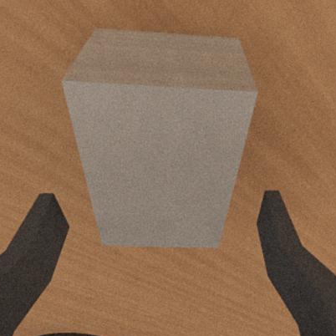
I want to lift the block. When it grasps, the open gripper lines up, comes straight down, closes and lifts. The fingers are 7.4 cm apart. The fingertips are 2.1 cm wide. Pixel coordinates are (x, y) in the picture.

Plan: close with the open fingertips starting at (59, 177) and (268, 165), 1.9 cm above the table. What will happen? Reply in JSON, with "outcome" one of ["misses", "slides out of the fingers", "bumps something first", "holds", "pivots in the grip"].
{"outcome": "holds"}
